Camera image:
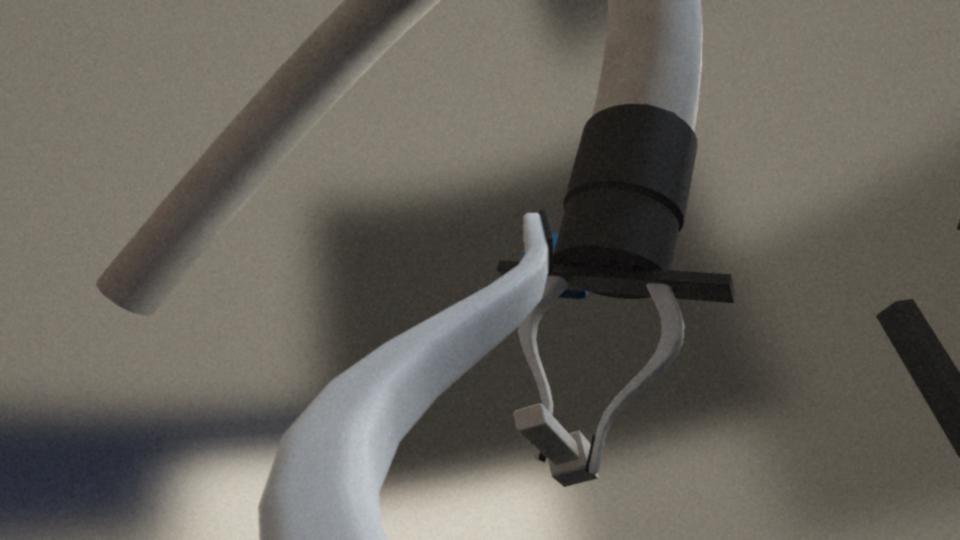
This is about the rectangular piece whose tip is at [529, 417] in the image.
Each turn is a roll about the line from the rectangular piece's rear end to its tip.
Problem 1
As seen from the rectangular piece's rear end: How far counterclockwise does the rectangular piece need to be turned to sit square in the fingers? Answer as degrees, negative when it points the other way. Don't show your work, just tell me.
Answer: 28
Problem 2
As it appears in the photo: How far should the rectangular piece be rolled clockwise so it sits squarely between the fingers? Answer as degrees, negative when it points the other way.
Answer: 28
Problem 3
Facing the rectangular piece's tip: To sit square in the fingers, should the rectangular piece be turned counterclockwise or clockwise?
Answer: Clockwise
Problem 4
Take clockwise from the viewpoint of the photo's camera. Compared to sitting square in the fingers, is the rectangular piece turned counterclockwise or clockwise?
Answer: Counterclockwise
